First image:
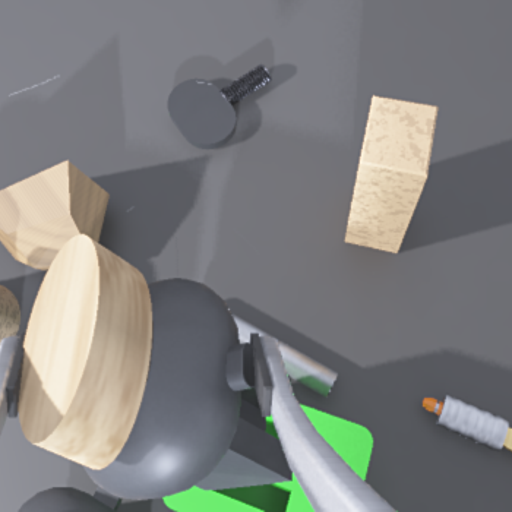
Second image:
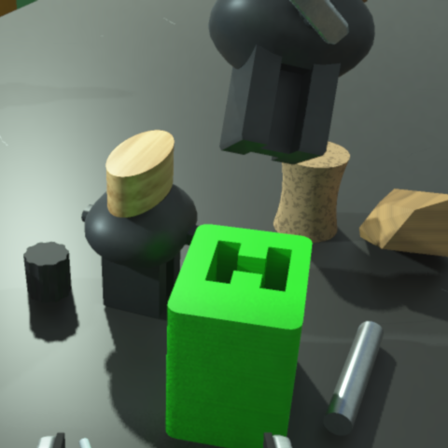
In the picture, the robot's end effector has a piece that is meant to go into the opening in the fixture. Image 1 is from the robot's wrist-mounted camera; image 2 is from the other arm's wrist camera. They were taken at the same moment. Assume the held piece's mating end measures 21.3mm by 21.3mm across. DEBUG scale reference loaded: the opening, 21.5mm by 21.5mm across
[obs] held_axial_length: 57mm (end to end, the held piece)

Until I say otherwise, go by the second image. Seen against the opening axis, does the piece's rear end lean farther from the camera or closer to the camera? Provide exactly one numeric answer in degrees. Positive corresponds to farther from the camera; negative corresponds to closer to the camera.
34
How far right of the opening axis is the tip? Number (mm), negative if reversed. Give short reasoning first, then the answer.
Tip at (269, 153), opening at (250, 264)
Gap along the axis ≈ 34.0 mm
Pushed straight in, it lands at (258, 265)
Its miss has a component of 8.8 px right
Scale that way ≈ 3.63 px/mm
Offset = 8.8 / 3.63 = 2.4 mm
So: 2.4
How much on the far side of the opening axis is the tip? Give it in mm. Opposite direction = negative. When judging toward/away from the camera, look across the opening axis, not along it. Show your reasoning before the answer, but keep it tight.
Tip at (269, 153), opening at (250, 264)
Gap along the axis ≈ 34.0 mm
Pushed straight in, it lands at (258, 265)
Its miss has a component of 0.5 px closer to the camera
Scale that way ≈ 1.96 px/mm
Offset = 0.5 / 1.96 = 0.3 mm
So: -0.3
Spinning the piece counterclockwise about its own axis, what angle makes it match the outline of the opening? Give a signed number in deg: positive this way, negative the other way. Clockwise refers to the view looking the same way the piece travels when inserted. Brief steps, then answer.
Across its tip, its midline runs from (231, 145) to (307, 160)
Matched to the opening, that would run from (229, 147) to (310, 158)
So it's rolled about 20° counterclockwise
So: -20
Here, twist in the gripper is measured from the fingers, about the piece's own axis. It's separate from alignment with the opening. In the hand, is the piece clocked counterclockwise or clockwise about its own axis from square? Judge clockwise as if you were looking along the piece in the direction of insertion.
Clockwise
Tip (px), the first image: (250, 434)
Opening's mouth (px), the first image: (254, 458)
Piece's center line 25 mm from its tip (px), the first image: (177, 394)
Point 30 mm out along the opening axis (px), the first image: (248, 447)
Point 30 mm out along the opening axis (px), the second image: (258, 166)
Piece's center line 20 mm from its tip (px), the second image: (282, 75)
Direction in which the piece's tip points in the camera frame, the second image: [-0.17, 0.99, -0.02]
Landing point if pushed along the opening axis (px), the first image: (257, 448)
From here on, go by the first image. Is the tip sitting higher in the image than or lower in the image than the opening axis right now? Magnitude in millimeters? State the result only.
2.3 mm higher
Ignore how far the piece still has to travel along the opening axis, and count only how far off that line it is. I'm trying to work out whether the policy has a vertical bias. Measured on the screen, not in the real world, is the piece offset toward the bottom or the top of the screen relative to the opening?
Top
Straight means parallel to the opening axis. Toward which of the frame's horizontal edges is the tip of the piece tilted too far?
Toward the bottom edge
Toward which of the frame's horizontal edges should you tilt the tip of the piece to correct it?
Toward the top edge
